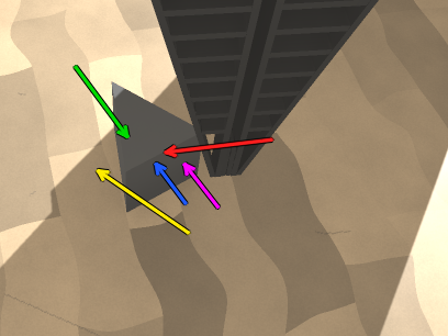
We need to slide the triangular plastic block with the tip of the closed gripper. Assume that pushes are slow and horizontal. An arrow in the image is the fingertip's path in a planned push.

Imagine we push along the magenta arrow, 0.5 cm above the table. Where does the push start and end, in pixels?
From (217, 207) to (184, 164)

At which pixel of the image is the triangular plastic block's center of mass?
(146, 149)

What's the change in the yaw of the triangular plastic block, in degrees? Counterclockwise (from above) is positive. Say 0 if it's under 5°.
25
